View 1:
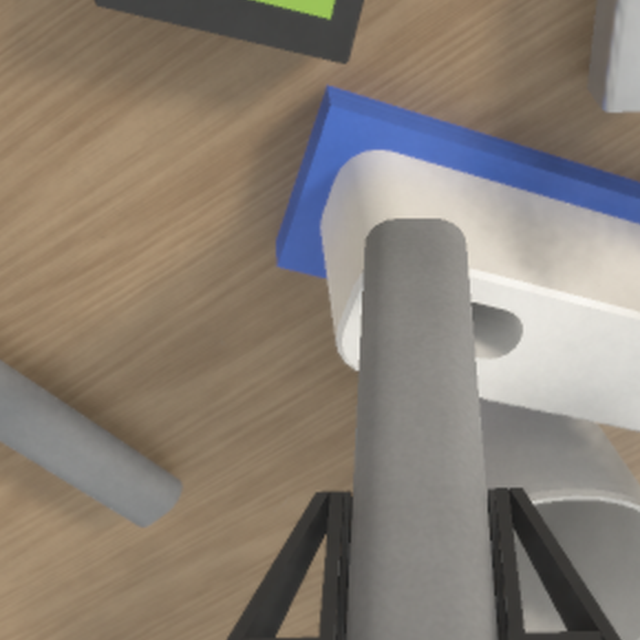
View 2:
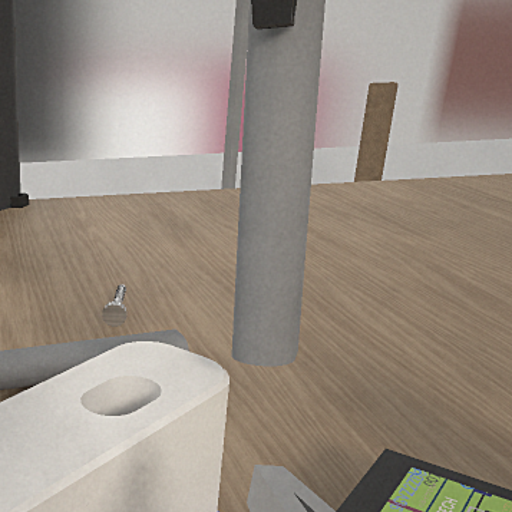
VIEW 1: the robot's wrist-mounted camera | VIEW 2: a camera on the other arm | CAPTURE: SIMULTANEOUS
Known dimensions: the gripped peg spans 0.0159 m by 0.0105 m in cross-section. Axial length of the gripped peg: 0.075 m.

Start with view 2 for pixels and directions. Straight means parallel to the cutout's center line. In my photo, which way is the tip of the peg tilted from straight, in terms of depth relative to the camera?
Toward the camera
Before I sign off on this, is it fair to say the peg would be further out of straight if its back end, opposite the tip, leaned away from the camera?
Yes
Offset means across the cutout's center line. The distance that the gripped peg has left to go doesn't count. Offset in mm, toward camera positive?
-7 mm
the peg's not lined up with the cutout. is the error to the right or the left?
to the right
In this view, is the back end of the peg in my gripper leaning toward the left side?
Yes
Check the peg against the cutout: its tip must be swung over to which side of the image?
Left
